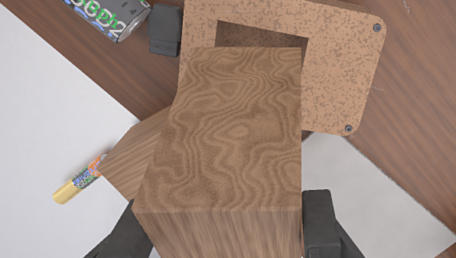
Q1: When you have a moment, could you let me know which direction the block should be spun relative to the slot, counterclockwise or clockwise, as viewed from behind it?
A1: Clockwise
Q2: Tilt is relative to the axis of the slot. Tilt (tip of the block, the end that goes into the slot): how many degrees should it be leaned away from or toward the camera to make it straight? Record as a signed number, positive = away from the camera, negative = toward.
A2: 19°
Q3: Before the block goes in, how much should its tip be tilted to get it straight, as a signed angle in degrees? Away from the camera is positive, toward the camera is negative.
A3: +19°
